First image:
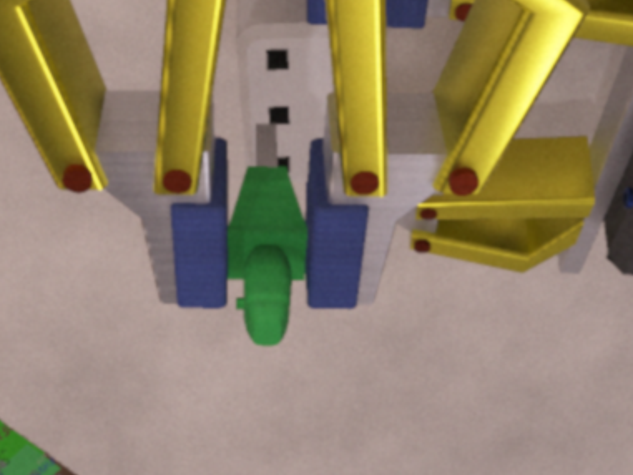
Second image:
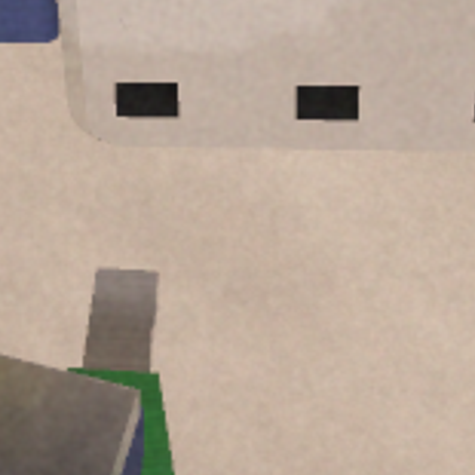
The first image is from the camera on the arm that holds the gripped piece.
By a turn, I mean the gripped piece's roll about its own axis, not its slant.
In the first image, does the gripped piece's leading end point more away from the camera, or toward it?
Away
